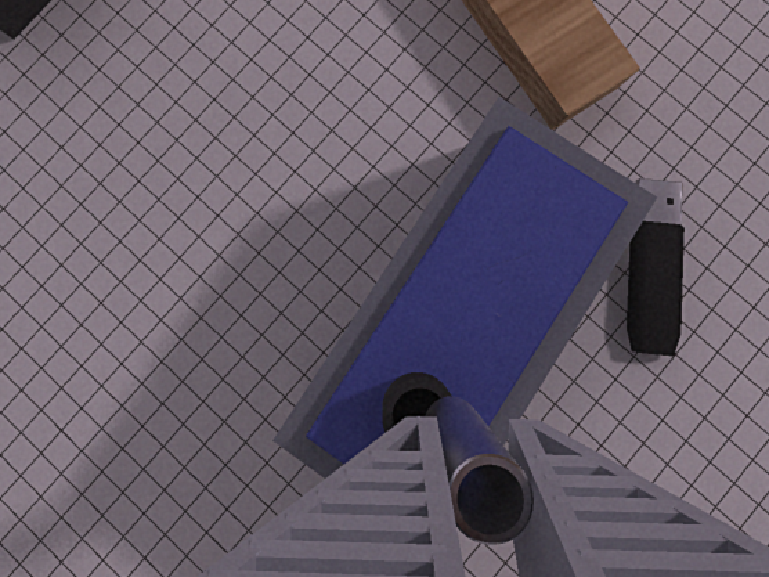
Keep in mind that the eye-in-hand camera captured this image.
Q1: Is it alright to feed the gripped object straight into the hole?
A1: No. Shift the gripped object 0.53 cm left. Then slide it straight in.
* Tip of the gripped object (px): [451, 425]
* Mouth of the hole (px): [420, 417]
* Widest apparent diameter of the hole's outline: 59 px
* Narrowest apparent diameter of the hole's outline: 56 px
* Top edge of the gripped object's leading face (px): [451, 396]
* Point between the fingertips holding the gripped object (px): [471, 459]
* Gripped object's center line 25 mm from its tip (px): [463, 447]
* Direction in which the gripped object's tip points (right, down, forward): [0.04, 0.19, 0.98]
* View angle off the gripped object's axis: 8.4°
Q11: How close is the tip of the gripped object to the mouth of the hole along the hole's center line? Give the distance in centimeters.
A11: Hard to tell from nearly end-on: probably 0.00 to 1.70 cm. A look from the side would help.
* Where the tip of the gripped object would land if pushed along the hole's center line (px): [448, 418]
